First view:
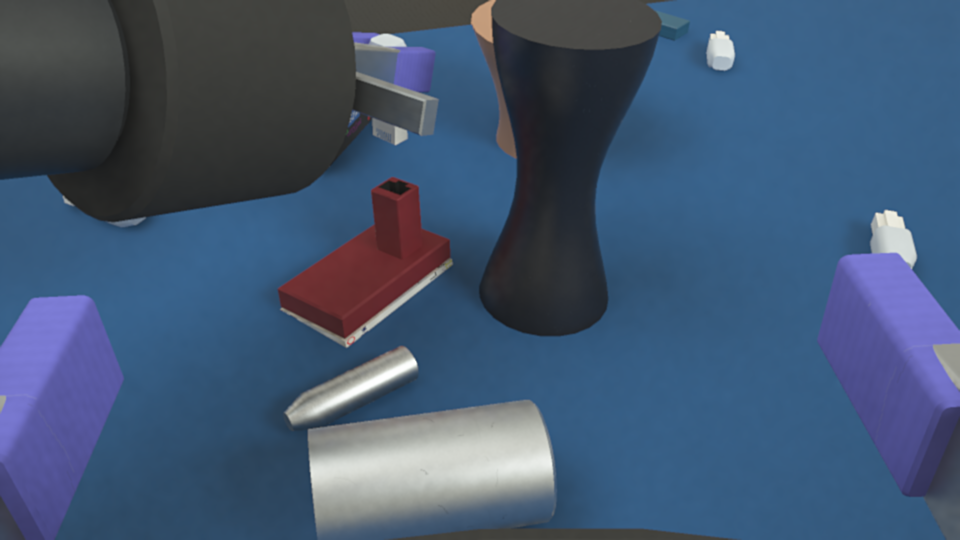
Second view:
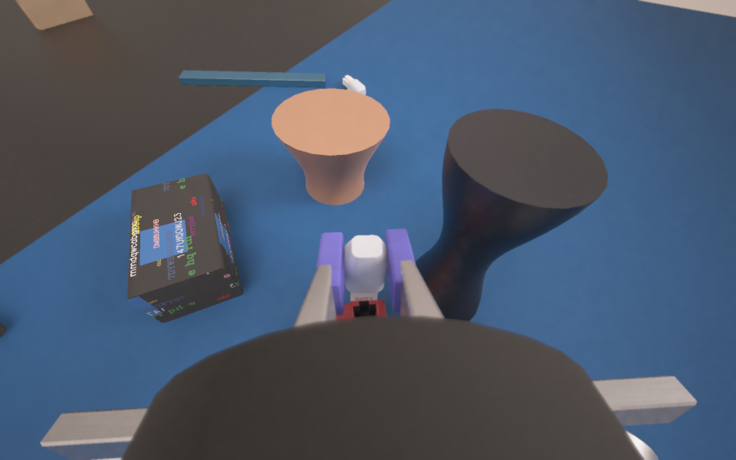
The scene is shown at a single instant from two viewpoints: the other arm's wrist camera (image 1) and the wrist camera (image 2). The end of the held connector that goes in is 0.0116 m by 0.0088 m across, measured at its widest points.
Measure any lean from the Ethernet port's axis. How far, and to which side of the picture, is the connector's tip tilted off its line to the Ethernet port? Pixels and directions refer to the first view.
2.9° to the left
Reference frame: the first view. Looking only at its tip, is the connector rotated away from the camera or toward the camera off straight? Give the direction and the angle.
Away from the camera, 2.7°
